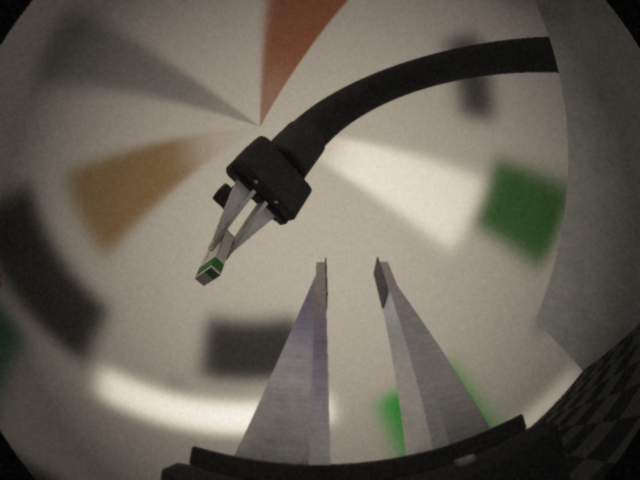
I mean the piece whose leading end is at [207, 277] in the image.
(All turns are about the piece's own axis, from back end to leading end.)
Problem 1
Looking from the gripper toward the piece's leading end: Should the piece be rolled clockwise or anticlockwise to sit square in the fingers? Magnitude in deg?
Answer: 4.8° clockwise
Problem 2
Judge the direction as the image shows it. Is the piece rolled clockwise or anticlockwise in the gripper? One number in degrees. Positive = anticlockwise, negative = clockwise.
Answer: -4.8
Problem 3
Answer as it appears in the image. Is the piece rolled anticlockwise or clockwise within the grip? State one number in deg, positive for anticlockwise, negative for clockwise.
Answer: -4.8
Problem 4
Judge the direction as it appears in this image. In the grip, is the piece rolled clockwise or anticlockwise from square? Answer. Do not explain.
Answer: Clockwise
